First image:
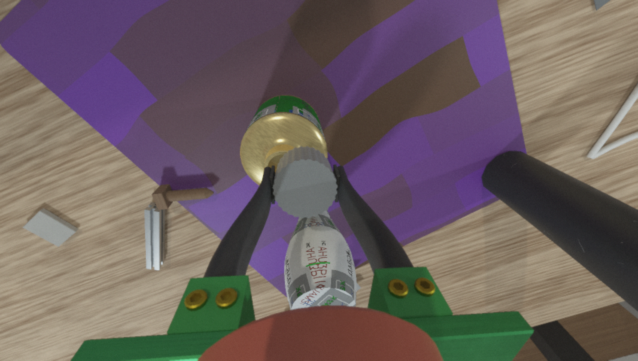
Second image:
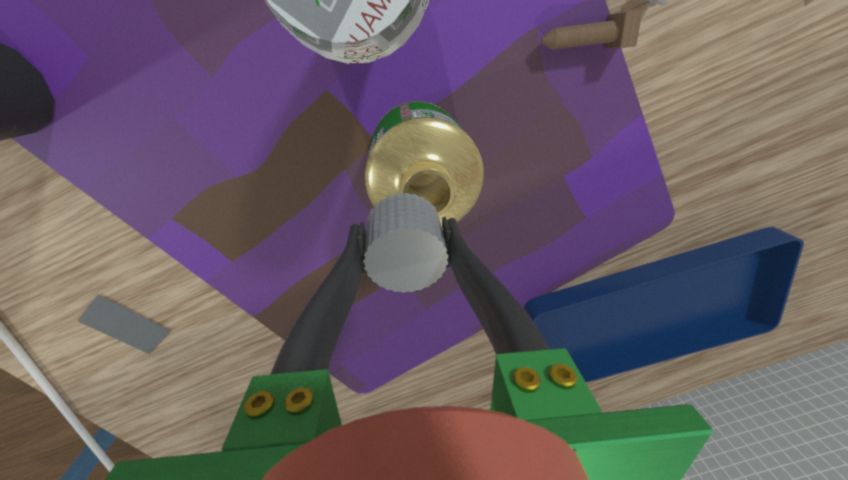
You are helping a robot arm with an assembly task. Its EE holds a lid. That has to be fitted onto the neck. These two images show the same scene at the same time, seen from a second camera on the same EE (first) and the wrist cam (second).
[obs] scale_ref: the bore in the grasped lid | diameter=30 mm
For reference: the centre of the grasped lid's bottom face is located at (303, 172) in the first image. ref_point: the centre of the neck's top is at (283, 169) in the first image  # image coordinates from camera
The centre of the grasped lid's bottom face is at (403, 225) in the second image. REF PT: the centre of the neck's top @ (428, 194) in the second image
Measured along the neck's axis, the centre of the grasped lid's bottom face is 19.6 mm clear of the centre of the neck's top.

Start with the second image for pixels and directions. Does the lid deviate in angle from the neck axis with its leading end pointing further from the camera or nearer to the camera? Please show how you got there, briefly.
If it were straight, the lid would be seen about 27° from end-on
It's seen about 34° from end-on
Its back end leans 34 - 27 = 7° further from the camera, so its leading end points nearer to the camera
So: Nearer
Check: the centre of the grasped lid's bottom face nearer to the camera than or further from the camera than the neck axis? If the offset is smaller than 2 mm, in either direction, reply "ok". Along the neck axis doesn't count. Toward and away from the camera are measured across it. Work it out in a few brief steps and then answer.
The second image: leading end at (403, 225), neck at (428, 194)
The first image: leading end at (303, 172), neck at (283, 169)
Let g be the gap along the axis, d the offset away from the second image's camera, and s the offset to the right in the second image
s ≈ -14.9 mm
In the second image it looks 11.0 mm out along the axis: 0.38 g + 0.92 d + 0.1 s = 11.0
In the first image it looks 1.1 mm out along the axis: 0.45 g - 0.87 d + 0.2 s = 1.1
Solving: g = 19.6 mm, d = 5.5 mm
So: Further
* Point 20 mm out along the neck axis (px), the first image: (282, 182)
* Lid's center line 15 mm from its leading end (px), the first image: (304, 181)
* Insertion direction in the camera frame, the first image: [-0.08, -0.49, 0.87]
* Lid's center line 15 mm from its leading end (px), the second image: (405, 244)
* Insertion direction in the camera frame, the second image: [-0.08, -0.49, 0.87]
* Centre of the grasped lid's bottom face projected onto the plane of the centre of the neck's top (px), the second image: (402, 208)
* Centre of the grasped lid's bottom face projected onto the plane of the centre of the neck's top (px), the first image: (303, 160)
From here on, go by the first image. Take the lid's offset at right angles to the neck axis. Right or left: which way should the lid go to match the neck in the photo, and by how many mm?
Left, 14.0 mm
